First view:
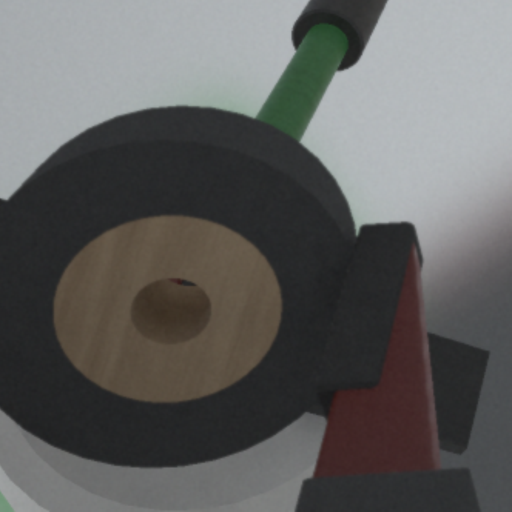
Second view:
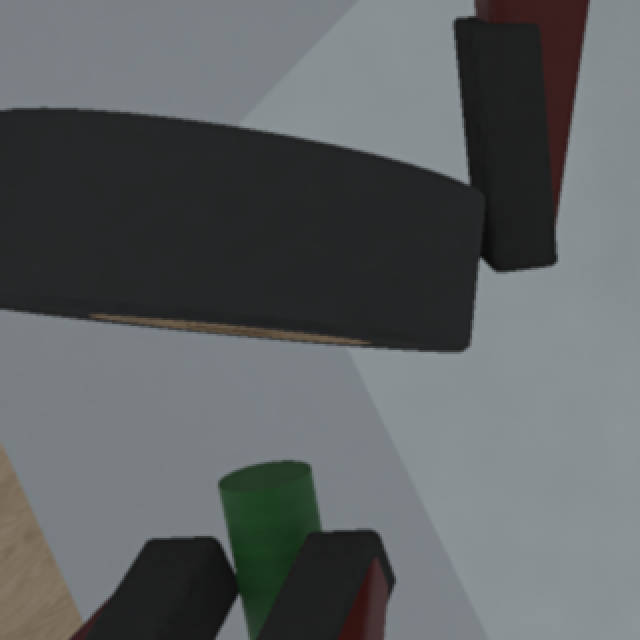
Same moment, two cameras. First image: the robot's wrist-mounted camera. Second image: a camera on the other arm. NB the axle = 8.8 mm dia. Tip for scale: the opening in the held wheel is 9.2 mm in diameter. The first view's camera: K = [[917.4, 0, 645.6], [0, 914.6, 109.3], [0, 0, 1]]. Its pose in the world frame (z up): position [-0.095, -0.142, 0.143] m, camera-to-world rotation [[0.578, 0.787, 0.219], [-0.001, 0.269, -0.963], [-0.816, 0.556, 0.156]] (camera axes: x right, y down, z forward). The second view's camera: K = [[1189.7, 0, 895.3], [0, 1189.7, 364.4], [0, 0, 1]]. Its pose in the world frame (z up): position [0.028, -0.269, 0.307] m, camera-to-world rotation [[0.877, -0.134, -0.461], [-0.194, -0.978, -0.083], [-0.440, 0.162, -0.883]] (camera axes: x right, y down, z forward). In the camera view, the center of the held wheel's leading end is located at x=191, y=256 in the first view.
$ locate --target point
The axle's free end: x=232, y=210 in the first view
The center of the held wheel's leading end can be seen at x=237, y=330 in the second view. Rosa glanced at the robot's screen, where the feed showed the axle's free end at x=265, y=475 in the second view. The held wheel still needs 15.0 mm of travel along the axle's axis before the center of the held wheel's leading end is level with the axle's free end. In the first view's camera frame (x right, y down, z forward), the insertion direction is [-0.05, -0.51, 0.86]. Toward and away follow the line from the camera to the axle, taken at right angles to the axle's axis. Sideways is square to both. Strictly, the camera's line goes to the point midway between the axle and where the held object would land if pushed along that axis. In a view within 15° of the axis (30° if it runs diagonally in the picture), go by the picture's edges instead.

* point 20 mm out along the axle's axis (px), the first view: x=184, y=295
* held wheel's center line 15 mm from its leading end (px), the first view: x=174, y=304
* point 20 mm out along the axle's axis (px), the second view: x=230, y=289
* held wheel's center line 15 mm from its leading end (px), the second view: x=253, y=187
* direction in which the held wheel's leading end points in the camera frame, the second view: [-0.08, 1.00, -0.05]
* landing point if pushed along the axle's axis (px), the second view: x=263, y=466
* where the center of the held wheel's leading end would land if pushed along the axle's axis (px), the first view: x=227, y=195

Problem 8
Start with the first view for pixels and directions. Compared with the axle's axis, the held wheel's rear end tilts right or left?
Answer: right

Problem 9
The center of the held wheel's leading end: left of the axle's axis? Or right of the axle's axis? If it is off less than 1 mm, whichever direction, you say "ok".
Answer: left

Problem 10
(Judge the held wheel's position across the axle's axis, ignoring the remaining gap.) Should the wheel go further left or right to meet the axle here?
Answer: right

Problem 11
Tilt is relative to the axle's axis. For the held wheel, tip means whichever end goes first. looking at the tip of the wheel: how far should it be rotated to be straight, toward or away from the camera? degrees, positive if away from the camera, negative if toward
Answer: -20°

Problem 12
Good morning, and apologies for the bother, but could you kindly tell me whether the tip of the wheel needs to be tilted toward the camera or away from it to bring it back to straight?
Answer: Toward

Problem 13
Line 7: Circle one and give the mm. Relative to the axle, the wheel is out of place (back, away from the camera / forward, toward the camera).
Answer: Forward, toward the camera, 2.4 mm

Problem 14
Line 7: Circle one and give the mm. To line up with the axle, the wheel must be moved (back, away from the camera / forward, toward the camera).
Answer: Back, away from the camera, 2.4 mm

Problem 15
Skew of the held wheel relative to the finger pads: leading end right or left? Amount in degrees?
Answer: left, 16°

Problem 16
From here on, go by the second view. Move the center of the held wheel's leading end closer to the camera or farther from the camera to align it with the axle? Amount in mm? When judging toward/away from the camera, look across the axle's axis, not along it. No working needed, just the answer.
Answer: closer, 3.0 mm

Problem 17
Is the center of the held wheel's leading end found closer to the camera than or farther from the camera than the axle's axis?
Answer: farther
